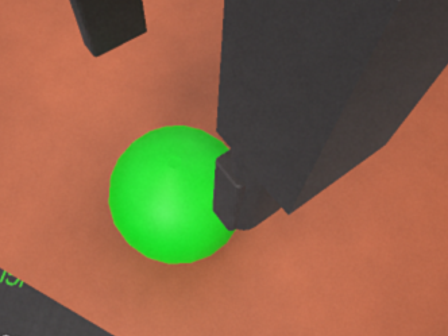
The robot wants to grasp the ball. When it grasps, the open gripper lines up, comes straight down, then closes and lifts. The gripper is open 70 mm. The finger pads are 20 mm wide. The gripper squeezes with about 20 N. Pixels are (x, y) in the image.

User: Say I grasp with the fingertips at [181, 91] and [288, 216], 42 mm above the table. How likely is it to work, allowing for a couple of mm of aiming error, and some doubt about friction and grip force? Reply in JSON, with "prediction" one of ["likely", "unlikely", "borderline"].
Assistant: {"prediction": "unlikely"}
